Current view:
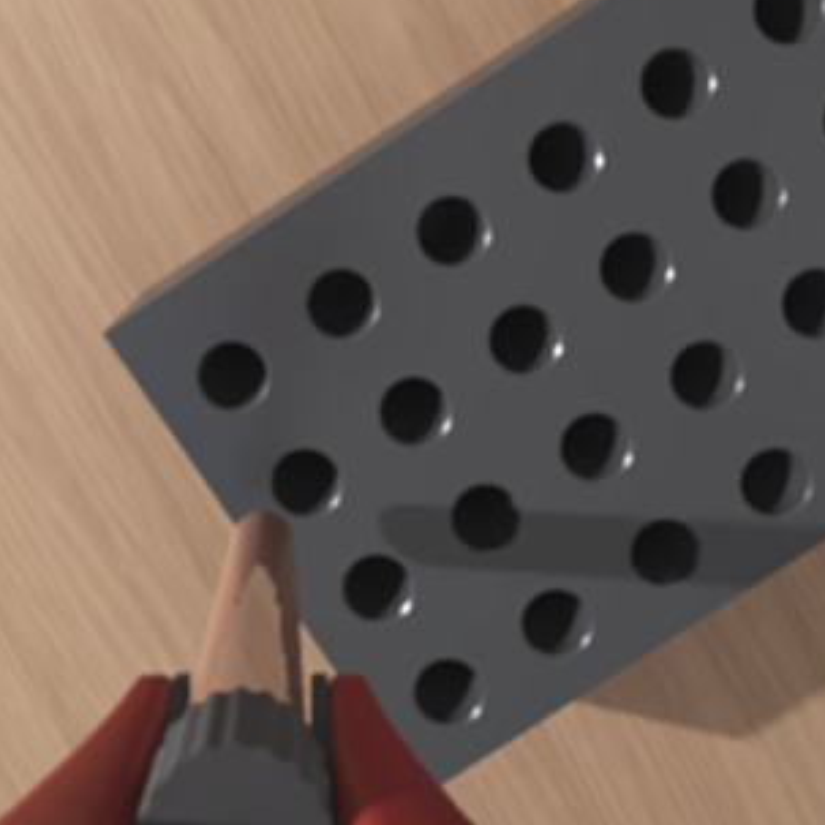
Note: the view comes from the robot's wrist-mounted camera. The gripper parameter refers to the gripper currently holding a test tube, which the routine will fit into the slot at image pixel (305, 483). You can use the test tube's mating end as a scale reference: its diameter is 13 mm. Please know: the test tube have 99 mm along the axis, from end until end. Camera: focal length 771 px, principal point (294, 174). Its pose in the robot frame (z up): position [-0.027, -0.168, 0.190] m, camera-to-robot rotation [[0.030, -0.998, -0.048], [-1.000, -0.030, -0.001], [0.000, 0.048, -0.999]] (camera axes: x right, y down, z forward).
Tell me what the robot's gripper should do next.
Swing the test tube's rear end 15° to the far side, pivoting on its tip. Move the test tube 9 mm right and 6 mm to the near side. Then push it straight in.
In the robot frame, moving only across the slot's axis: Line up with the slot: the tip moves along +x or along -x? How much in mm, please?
+x, 6 mm
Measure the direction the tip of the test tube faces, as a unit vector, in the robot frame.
[-0.26, 0.01, -0.97]
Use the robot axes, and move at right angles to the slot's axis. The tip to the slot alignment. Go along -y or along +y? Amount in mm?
-y, 9 mm
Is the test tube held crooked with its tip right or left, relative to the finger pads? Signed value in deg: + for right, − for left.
-1
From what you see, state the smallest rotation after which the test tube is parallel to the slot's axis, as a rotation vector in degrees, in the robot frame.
[0, -15, 0]
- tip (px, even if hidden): (263, 543)
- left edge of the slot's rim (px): (271, 482)
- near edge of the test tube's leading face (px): (264, 513)
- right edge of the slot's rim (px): (339, 484)
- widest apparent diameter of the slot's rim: 68 px
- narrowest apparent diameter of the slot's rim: 66 px
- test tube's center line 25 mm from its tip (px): (259, 580)
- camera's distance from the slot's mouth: 18.5 cm
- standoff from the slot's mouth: 15 mm
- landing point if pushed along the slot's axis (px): (265, 508)
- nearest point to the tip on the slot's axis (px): (306, 516)
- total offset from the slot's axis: 11 mm
